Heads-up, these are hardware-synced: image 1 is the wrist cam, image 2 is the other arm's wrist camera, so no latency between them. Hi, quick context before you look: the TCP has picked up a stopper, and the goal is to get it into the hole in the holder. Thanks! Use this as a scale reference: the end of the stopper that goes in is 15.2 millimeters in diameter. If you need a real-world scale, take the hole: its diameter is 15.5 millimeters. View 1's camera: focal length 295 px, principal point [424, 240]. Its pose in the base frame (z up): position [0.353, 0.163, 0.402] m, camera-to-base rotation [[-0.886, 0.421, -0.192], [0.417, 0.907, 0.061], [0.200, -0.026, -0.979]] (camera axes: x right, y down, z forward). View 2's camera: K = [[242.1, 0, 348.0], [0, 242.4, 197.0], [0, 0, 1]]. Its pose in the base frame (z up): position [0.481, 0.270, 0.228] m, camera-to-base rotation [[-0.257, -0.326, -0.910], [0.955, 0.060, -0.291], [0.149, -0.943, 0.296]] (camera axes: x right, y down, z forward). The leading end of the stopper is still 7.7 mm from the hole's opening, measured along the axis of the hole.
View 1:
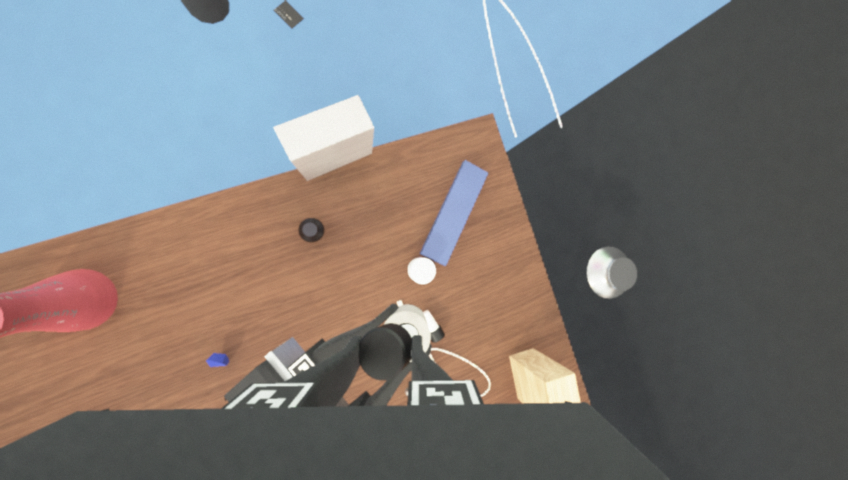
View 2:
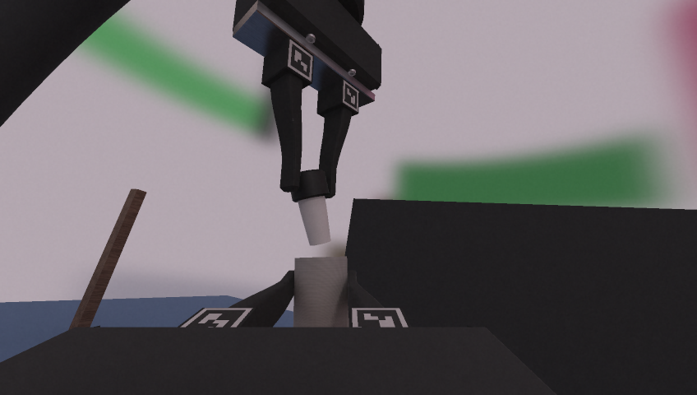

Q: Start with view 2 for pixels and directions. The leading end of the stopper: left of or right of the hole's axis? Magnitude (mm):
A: 0 mm
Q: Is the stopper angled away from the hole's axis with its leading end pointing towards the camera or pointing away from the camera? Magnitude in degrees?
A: 9.9° away
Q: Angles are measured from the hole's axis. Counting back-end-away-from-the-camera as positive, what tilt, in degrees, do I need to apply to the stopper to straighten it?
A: 9.9 degrees
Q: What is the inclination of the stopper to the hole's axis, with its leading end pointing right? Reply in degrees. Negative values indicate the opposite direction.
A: 11.3
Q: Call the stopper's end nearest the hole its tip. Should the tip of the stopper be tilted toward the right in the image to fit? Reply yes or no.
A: no
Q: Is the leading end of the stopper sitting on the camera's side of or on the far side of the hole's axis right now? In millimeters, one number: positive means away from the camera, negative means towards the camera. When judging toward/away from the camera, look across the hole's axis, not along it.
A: 2
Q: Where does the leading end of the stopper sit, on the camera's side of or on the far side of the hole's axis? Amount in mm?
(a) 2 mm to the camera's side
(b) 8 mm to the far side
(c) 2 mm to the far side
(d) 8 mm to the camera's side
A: c
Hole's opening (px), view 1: [405, 336]
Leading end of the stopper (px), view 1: [407, 335]
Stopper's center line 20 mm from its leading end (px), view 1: [396, 343]
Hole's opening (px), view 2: [321, 257]
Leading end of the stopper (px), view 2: [320, 243]
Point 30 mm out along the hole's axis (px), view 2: [321, 203]
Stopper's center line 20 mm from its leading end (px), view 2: [313, 208]
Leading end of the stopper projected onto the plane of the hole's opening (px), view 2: [320, 257]
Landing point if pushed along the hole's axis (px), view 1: [407, 333]
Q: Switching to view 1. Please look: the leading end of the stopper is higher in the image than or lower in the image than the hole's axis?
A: Higher
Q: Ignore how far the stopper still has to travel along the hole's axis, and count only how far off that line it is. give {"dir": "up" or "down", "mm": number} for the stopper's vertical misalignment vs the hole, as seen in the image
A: {"dir": "up", "mm": 2}
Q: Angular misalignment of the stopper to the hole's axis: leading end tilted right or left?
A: Right
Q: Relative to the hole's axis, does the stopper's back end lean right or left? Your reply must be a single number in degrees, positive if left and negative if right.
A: 15.0
